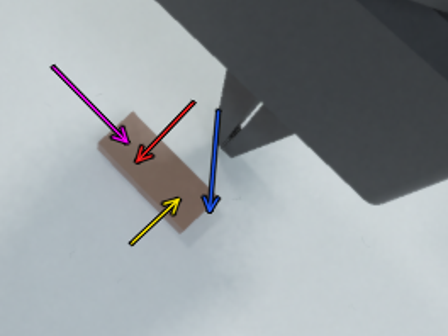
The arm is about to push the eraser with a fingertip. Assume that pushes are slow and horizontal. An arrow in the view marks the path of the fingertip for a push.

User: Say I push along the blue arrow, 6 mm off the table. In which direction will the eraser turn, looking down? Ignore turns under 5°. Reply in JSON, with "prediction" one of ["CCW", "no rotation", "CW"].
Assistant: {"prediction": "CW"}
